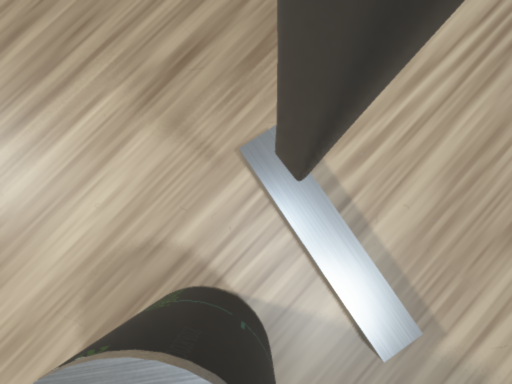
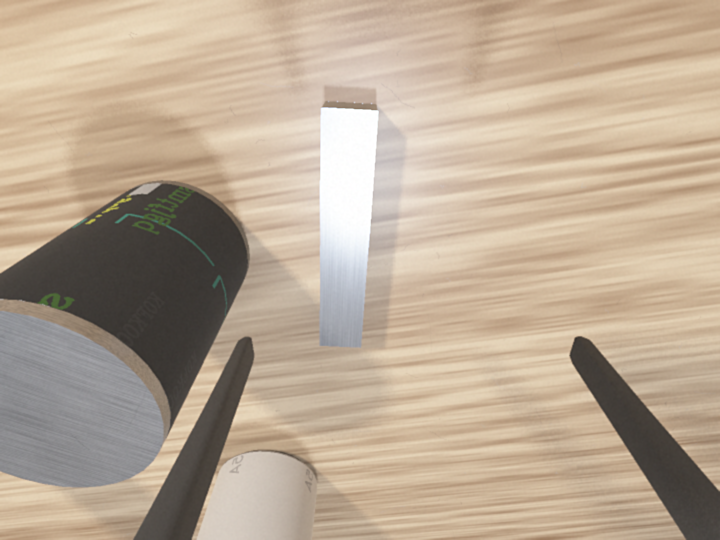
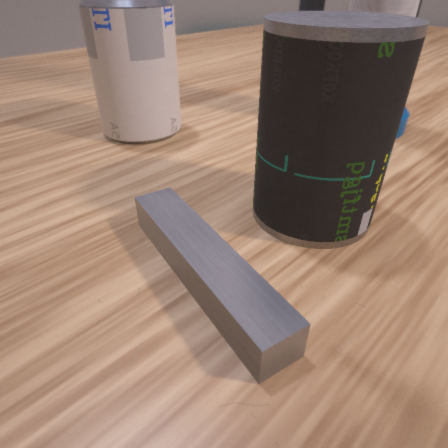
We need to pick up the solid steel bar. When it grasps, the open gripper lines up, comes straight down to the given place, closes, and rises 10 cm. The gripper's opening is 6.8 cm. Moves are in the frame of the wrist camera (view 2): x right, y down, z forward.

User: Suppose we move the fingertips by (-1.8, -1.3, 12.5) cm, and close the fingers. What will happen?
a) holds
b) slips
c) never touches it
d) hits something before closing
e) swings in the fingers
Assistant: a

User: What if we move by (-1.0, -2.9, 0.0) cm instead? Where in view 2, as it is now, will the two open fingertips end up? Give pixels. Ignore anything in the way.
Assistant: (208, 211) and (526, 210)

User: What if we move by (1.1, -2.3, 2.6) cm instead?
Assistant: (316, 246) and (562, 245)
